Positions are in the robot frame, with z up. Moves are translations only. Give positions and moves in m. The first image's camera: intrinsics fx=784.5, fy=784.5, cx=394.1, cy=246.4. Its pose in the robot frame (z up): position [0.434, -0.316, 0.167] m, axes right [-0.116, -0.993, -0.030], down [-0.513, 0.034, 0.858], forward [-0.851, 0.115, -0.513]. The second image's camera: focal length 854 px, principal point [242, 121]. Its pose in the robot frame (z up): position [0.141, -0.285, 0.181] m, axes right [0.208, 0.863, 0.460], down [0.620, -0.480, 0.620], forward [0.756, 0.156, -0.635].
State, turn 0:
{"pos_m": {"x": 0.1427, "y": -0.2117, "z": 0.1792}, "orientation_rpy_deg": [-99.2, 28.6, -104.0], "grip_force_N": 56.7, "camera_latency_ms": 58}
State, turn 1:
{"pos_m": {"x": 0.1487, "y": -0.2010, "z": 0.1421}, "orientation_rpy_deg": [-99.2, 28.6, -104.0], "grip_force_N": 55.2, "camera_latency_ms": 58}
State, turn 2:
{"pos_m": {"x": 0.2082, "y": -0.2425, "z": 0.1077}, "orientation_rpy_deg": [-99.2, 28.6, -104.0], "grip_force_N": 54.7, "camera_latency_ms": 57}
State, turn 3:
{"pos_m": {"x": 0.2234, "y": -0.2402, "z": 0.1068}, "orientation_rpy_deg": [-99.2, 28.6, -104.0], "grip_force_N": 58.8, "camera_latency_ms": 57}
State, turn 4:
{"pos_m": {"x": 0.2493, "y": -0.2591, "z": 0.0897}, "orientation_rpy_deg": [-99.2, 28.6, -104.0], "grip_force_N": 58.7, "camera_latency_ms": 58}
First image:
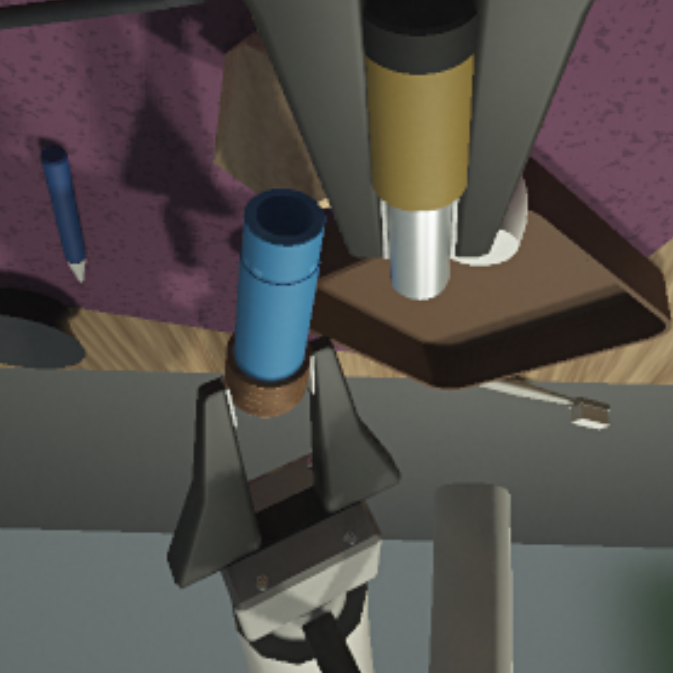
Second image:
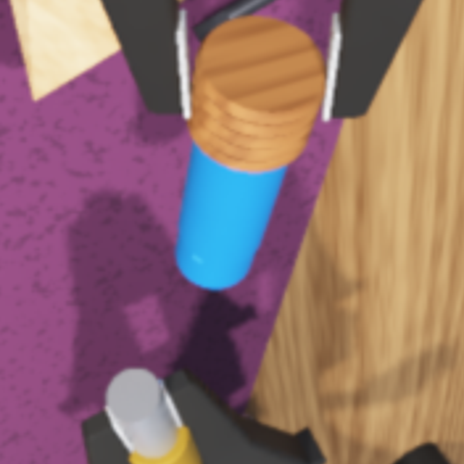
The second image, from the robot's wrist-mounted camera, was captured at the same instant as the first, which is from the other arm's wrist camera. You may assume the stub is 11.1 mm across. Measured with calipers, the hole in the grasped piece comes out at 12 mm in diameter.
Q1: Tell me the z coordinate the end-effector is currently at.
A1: 0.0897
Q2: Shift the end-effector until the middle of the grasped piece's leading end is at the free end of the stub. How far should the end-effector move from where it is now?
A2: {"x": 0.0039, "y": -0.0289, "z": 0.0174}
